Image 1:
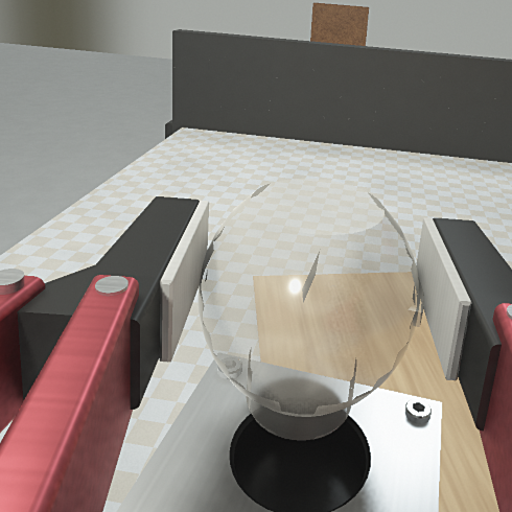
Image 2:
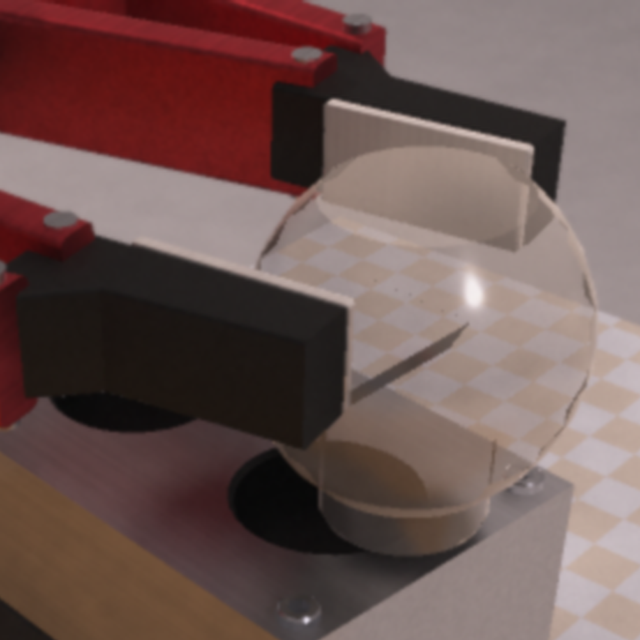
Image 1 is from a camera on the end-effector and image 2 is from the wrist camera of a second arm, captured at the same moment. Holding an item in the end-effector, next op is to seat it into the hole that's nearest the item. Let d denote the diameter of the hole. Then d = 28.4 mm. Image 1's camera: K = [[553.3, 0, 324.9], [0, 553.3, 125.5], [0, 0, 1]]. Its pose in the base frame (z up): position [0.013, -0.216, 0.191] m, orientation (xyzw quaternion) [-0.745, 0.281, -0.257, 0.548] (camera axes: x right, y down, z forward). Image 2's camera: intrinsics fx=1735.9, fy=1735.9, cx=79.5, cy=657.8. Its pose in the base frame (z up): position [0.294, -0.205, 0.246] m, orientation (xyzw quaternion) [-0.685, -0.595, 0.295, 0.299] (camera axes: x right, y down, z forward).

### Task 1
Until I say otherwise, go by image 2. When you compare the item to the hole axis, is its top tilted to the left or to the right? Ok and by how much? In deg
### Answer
1° left
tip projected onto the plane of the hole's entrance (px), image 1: [298, 406]
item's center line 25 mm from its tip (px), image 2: [413, 361]

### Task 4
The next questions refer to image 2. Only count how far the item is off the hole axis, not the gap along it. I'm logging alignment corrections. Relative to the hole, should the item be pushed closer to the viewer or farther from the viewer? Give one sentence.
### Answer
It should be pushed farther from the viewer.

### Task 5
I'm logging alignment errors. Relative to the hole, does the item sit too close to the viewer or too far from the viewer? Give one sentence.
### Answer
It sits too close to the viewer.
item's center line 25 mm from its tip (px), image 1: [307, 306]

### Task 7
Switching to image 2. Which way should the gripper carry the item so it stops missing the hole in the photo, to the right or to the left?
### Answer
It should carry it to the left.

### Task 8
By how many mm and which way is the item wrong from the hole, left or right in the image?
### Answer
11.4 mm right
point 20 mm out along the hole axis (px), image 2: [332, 381]
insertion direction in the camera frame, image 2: [0.05, 0.76, 0.65]
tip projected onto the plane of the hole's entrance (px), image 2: [401, 518]

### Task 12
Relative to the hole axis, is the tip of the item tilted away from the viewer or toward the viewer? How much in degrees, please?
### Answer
1° away

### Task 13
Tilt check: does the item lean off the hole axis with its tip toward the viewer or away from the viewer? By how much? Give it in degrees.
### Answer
1° away
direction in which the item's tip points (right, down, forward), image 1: [-0.09, 0.96, 0.27]
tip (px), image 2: [402, 507]
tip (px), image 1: [299, 399]
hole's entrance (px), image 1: [300, 449]
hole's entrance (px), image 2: [326, 494]

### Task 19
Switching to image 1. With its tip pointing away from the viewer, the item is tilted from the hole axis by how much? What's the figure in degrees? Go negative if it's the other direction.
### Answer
0
